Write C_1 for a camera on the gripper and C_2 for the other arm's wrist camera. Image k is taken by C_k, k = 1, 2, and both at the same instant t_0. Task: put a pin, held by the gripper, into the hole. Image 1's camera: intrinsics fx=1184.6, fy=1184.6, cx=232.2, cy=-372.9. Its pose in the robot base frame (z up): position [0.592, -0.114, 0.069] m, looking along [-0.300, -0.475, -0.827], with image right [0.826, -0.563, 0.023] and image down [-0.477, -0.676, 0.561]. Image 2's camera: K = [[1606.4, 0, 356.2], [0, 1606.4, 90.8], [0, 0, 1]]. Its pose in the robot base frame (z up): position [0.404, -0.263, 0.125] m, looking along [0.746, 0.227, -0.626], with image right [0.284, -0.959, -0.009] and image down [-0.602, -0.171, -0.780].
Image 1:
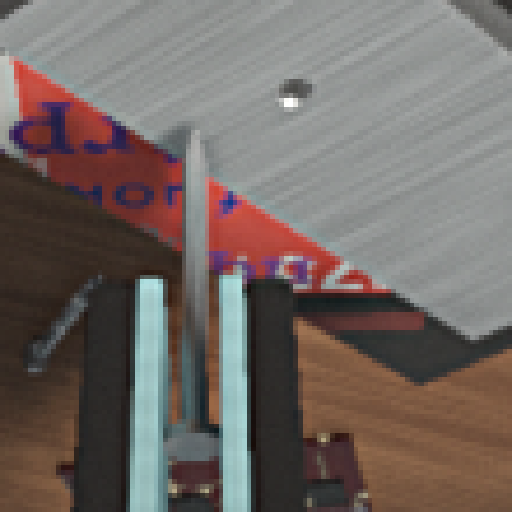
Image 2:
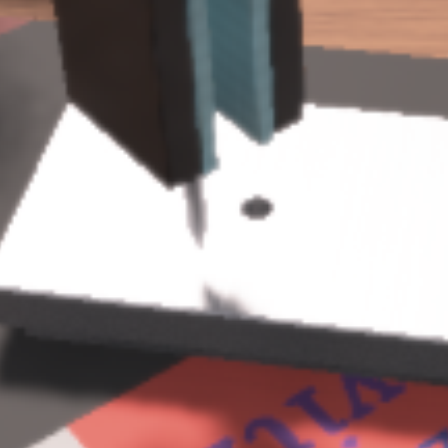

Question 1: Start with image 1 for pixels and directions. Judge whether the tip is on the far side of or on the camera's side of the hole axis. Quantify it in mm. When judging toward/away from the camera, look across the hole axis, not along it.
Far side, 3 mm
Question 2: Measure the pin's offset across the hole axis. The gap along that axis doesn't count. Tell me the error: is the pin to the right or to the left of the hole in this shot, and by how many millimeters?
To the left, 11 millimeters
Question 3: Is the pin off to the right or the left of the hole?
It's off to the left.
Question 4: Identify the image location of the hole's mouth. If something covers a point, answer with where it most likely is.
[293, 92]
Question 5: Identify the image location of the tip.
[194, 130]
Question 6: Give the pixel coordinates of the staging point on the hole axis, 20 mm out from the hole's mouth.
[308, 285]
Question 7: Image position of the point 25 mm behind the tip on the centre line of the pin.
[194, 389]
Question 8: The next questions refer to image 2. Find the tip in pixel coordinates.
[199, 249]
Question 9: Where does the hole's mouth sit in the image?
[257, 207]
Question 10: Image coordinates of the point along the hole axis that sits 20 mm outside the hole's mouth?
[248, 76]
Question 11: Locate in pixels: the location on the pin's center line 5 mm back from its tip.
[196, 218]
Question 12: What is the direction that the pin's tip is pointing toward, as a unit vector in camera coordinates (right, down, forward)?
[0.01, 0.78, 0.63]
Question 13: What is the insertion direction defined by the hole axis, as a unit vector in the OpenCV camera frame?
[0.01, 0.78, 0.63]
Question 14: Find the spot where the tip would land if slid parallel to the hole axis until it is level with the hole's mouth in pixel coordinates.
[201, 262]
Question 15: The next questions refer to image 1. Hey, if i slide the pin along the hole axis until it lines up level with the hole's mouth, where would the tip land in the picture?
[194, 113]
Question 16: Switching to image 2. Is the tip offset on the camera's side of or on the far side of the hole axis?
Camera's side
